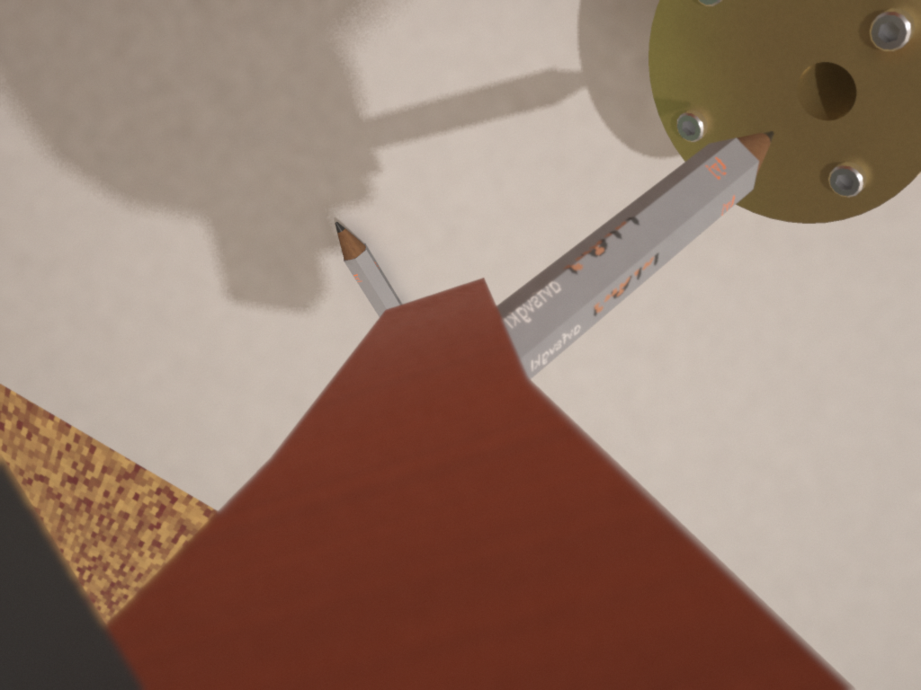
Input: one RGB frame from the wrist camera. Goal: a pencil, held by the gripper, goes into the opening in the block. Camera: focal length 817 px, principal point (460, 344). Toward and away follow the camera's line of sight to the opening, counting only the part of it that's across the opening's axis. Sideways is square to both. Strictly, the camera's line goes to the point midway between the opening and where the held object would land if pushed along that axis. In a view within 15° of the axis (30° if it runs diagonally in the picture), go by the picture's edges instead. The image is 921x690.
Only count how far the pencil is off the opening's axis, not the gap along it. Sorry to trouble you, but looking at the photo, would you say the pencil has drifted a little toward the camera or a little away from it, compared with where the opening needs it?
away
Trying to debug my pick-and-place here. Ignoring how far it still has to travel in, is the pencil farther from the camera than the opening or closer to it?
Farther
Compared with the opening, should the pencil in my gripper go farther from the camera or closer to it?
It should go closer to the camera.
